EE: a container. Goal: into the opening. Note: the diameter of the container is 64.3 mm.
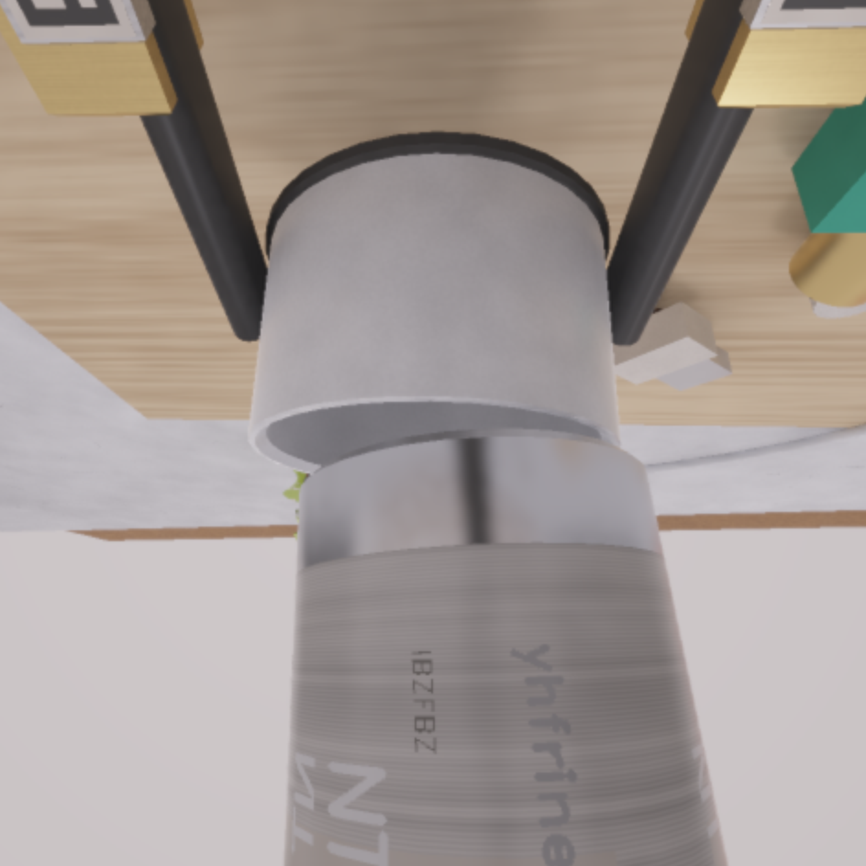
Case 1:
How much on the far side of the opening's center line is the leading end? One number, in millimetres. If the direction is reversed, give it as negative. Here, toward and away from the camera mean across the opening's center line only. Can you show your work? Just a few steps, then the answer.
Leading end at (467, 484), opening at (430, 456)
Gap along the axis ≈ 7.4 mm
Pushed straight in, it lands at (467, 447)
Its miss has a component of 9.7 px nearer to the camera
Scale that way ≈ 1.15 px/mm
Offset = 9.7 / 1.15 = 8.4 mm
=> -8.4

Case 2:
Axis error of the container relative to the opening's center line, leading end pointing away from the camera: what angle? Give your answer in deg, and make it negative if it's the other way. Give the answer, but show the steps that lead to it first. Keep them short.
If it were straight, the container would be seen about 79° from end-on
It's seen about 75° from end-on
Its rear end leans 79 - 75 = 4° nearer to the camera, so its leading end points further from the camera
=> 4

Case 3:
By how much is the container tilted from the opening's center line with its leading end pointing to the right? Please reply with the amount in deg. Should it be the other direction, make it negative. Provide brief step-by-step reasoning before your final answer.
Leading end at (467, 484)
50 mm back along its center line: (490, 788)
If it were straight, that would be at (467, 780)
The difference has a component of 21.6 px to the right
At about 6.18 px/mm, that's 21.6 / 6.18 = 3.5 mm
Its rear end leans asin(3.5 / 50) = 4° that way, so its leading end points to the left
=> -4

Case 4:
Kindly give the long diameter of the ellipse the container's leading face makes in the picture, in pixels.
321

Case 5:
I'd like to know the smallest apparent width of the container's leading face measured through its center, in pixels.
87

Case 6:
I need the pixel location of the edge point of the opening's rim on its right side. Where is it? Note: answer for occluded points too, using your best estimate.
(597, 459)

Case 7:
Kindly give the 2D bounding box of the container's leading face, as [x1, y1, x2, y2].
[311, 428, 631, 518]

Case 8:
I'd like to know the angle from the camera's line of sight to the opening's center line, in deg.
77

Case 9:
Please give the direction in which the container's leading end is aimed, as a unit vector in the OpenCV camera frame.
[-0.03, -0.92, 0.39]

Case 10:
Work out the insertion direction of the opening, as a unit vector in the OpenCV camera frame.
[0.04, -0.95, 0.31]

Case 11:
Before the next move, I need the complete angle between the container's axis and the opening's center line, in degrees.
6
